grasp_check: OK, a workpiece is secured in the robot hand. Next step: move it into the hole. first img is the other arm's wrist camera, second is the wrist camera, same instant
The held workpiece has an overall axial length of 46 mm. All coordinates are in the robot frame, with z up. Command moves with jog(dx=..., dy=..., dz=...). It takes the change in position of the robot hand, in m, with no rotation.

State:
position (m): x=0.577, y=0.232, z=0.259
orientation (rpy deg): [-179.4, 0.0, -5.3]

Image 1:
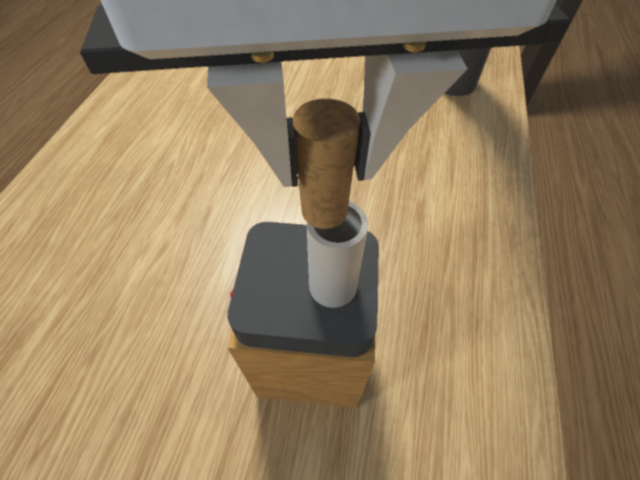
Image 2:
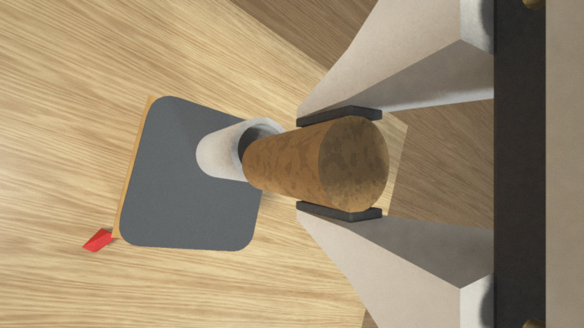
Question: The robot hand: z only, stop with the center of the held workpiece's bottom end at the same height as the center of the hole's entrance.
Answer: jog(dx=0.000, dy=0.000, dz=-0.007)
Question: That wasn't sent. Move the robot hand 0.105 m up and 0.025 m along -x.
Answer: jog(dx=-0.025, dy=0.000, dz=0.105)
